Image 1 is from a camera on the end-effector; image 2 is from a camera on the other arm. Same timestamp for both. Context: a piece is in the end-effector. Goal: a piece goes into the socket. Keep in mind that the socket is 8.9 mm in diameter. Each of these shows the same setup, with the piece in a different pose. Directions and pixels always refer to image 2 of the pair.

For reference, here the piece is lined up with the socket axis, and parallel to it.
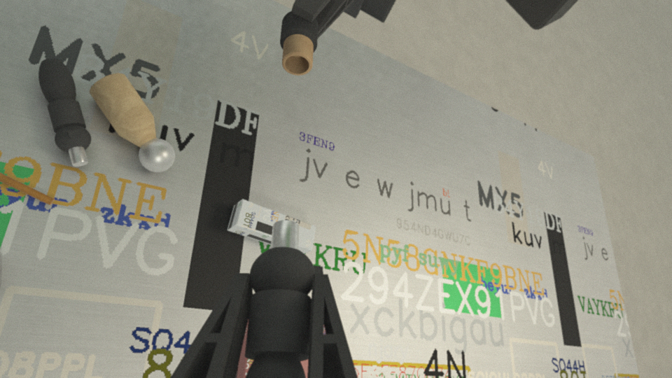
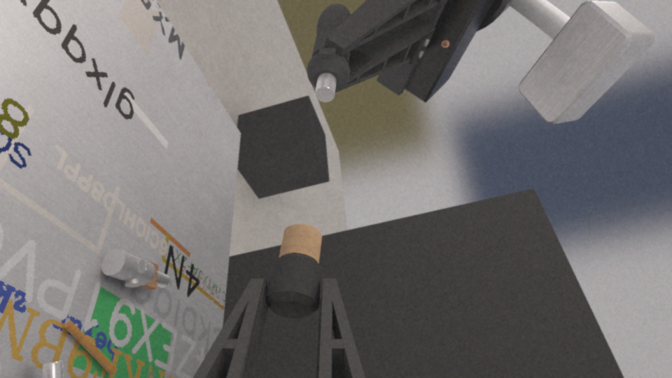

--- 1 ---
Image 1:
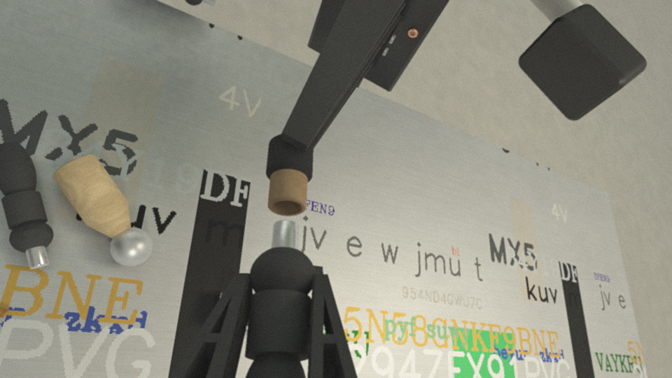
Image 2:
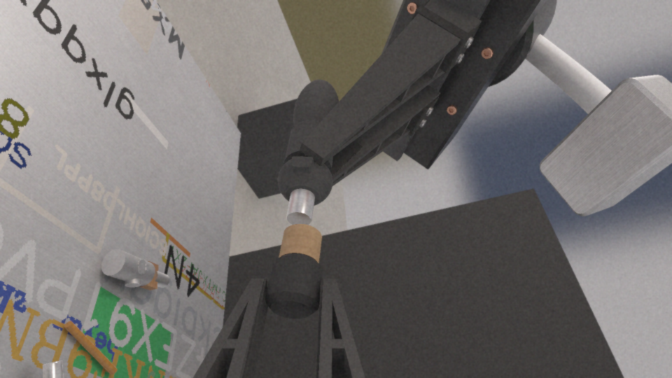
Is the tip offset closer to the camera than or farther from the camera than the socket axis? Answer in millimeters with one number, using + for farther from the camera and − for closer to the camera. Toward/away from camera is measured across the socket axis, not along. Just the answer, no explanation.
-0.2
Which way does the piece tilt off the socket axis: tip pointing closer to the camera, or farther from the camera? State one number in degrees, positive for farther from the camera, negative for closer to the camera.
0
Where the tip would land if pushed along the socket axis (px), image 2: (296, 232)
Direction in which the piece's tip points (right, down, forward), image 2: [-0.08, 0.76, -0.64]

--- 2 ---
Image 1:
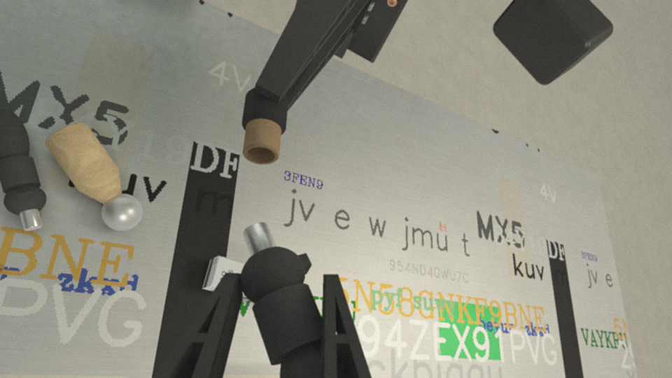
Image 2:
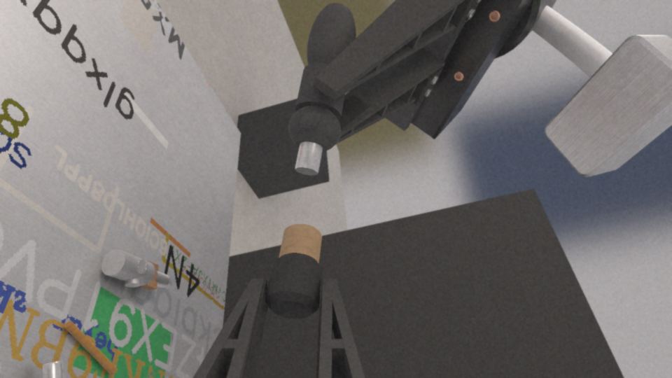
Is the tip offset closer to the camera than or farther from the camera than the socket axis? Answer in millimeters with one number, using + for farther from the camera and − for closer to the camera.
-0.6
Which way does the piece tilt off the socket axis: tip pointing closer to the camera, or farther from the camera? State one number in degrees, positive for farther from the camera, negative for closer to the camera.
24
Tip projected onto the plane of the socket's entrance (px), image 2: (296, 232)
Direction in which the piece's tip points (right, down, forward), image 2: [-0.17, 0.95, -0.28]

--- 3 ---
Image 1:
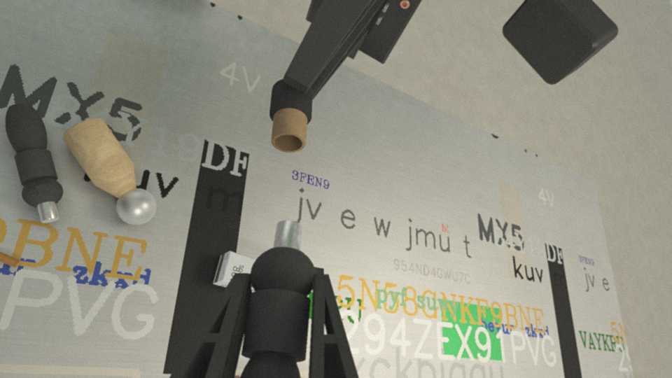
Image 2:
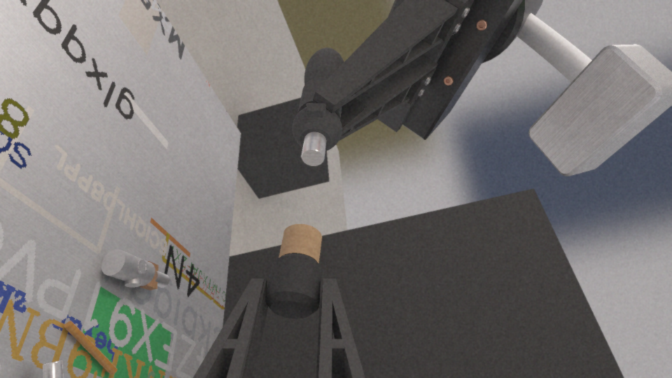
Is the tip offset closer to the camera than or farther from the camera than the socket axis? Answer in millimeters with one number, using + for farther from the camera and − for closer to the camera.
-2.0
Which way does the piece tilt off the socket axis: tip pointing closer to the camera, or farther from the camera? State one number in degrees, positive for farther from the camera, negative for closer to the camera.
-3
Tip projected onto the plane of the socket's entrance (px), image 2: (301, 230)
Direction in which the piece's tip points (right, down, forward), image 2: [-0.07, 0.73, -0.68]
